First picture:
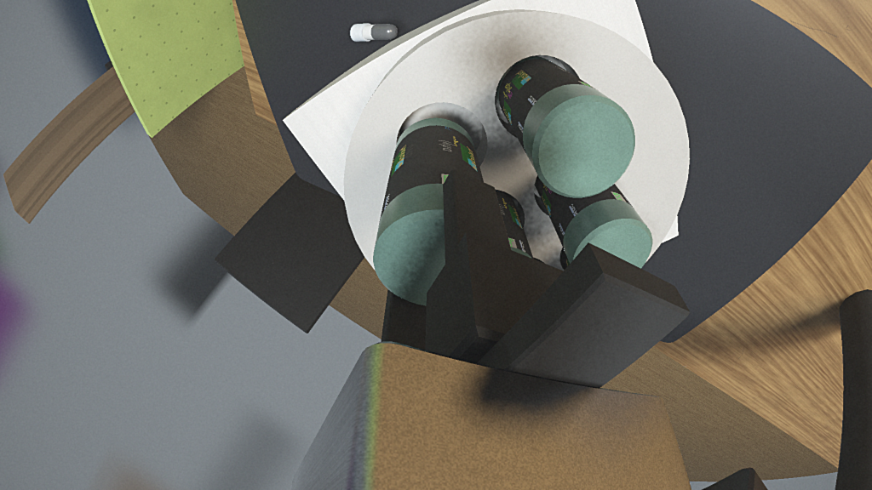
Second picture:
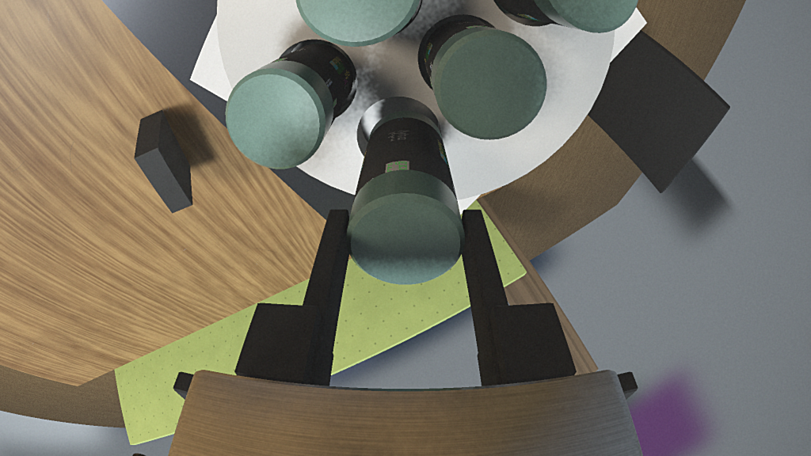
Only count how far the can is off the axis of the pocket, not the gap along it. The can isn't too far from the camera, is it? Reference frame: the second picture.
Yes, it is.

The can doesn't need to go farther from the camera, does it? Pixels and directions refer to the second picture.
No, it doesn't.

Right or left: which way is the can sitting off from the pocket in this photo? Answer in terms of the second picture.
right

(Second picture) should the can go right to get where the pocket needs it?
no
